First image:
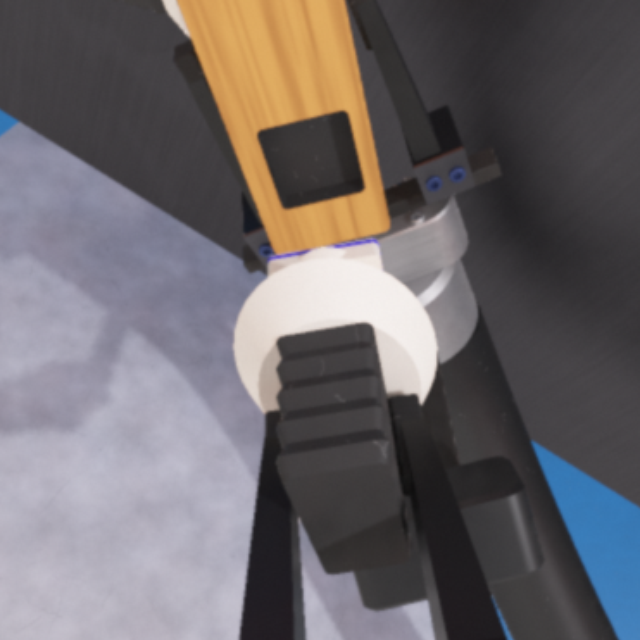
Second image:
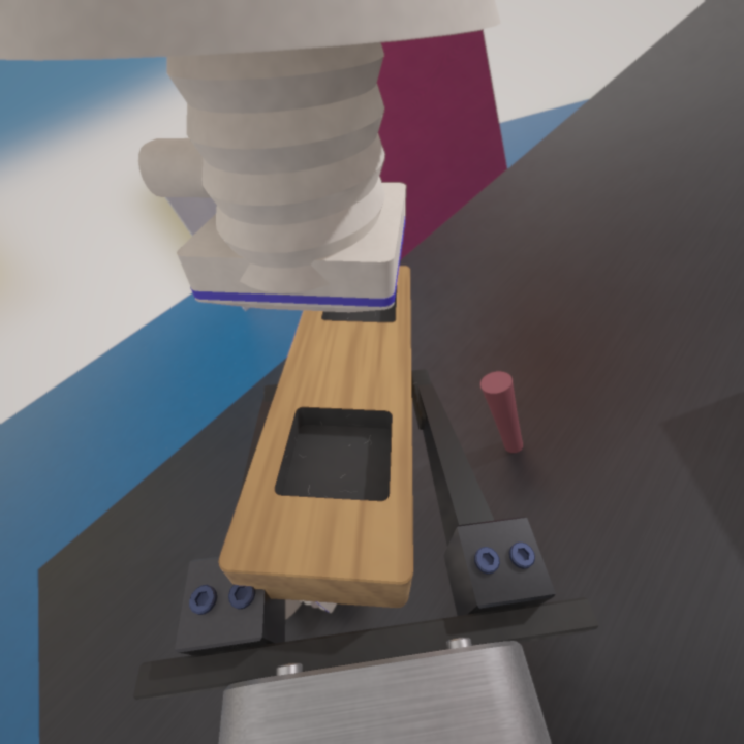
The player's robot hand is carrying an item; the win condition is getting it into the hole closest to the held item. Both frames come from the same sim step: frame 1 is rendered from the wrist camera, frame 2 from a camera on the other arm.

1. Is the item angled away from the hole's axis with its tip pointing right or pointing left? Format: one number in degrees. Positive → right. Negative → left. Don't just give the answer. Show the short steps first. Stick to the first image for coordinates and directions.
Tip at (331, 276)
50 mm back along its center line: (345, 438)
If it were straight, that would be at (351, 437)
The difference has a component of 5.7 px left
At about 5.05 px/mm, that's 5.7 / 5.05 = 1.1 mm
Its tail end leans asin(1.1 / 50) = 1° that way, so its tip points right
So: 1
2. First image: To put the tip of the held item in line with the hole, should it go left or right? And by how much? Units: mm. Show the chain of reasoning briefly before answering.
Tip at (331, 276), hole at (313, 162)
Gap along the axis ≈ 48.9 mm
Pushed straight in, it lands at (317, 172)
Its miss has a component of 3.3 px right
Scale that way ≈ 3.38 px/mm
Offset = 3.3 / 3.38 = 1.0 mm
So: left, 1.0 mm
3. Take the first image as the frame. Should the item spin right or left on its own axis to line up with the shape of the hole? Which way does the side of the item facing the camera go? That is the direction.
left
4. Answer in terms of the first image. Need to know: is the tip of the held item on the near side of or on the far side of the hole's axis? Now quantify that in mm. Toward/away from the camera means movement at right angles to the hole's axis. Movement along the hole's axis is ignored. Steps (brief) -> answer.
The first image: tip at (331, 276), hole at (313, 162)
The second image: tip at (317, 284), hole at (338, 449)
Let g be the gap along the axis, d the offset away from the first image's camera, and s the offset to the right in the first image
s ≈ 1.0 mm
In the first image it looks 26.9 mm out along the axis: 0.49 g + 0.87 d = 26.9
In the second image it looks 25.4 mm out along the axis: 0.57 g - 0.76 d - 0.3 s = 25.4
Solving: g = 49.3 mm, d = 3.2 mm
So: far side, 3.2 mm
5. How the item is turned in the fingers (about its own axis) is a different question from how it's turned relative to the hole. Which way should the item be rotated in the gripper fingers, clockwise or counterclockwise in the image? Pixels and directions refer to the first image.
Clockwise
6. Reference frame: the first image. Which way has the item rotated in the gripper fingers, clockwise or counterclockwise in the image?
Counterclockwise
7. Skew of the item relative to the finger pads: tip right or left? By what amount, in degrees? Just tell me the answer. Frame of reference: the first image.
right, 1°
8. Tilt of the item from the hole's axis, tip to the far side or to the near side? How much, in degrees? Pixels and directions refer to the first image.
0°
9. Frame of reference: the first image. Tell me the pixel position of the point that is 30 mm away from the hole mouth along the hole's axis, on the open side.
(320, 222)
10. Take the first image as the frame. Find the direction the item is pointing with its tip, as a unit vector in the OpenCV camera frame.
[-0.11, -0.76, 0.65]
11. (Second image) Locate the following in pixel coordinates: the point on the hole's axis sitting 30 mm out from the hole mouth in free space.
(327, 360)
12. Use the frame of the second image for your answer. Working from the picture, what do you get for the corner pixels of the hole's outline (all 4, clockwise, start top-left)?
(296, 406), (392, 410), (389, 502), (272, 495)
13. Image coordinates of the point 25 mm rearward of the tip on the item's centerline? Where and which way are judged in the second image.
(287, 86)
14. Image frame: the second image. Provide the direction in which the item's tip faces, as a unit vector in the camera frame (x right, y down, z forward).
[0.03, 0.72, 0.69]
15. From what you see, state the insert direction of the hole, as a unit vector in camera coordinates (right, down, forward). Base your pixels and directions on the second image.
[0.01, 0.72, 0.69]
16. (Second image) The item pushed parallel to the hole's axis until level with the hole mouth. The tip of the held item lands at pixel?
(338, 460)
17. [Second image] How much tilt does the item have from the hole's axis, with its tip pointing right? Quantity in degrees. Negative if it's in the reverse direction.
1
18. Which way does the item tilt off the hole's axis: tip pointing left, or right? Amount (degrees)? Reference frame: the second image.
right, 1°
